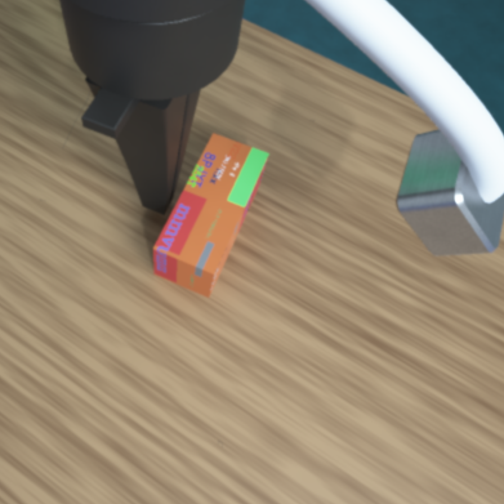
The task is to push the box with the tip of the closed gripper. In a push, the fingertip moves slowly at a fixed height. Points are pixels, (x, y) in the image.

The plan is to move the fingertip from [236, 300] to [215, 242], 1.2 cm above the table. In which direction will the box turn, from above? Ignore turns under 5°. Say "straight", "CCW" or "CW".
CW
